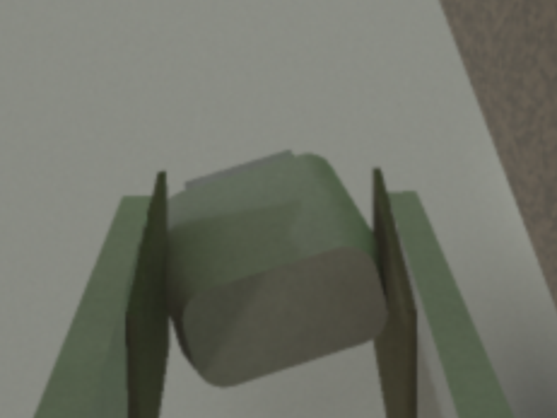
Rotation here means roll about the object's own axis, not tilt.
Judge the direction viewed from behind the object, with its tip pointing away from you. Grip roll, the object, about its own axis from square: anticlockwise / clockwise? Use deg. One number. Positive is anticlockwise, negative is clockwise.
15
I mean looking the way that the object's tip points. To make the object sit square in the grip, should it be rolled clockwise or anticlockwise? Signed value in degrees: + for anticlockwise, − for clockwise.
-15
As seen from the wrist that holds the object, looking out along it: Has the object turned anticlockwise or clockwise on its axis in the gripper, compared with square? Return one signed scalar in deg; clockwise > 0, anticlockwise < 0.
-15
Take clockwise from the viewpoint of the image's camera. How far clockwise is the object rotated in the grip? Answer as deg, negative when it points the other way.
-15
